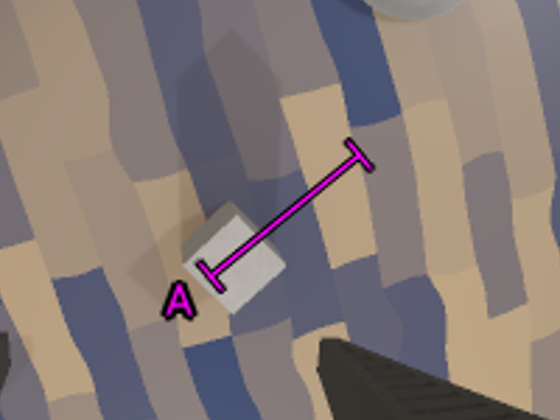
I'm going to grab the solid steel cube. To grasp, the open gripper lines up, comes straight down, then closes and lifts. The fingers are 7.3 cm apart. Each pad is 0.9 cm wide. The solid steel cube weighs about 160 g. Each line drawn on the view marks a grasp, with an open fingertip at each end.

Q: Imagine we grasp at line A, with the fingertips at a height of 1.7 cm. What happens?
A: A finger hits the solid steel cube on the way in.
